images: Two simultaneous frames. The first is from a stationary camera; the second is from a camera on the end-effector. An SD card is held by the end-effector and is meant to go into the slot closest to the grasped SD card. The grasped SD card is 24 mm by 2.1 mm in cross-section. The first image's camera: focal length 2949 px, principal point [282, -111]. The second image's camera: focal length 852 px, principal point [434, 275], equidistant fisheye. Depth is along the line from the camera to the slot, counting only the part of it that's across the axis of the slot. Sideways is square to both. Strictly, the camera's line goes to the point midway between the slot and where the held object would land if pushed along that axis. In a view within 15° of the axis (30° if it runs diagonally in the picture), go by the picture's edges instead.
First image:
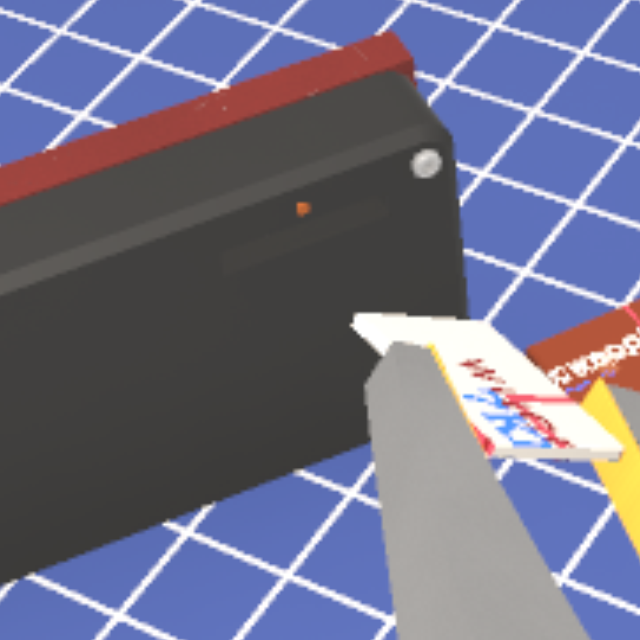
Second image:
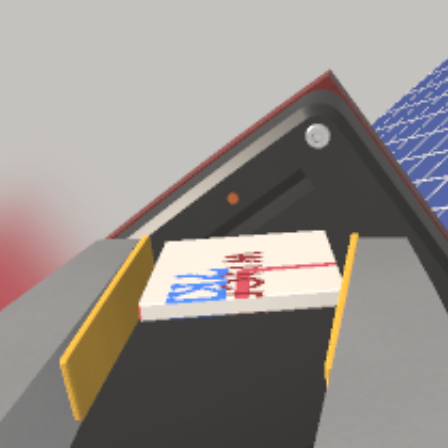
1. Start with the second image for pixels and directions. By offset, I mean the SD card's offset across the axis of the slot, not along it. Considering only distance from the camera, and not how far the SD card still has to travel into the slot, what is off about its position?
It is too close to the camera
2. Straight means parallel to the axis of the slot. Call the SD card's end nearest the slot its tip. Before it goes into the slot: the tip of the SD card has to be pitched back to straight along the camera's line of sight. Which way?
Toward the lens
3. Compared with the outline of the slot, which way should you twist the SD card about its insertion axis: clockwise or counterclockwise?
Twist it counterclockwise.
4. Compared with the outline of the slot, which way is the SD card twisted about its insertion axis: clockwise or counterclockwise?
It's twisted clockwise.
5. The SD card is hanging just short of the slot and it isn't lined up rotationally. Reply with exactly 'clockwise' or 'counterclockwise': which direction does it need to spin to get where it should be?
counterclockwise
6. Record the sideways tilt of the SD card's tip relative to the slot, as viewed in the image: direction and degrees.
Left, 4°
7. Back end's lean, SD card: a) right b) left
a
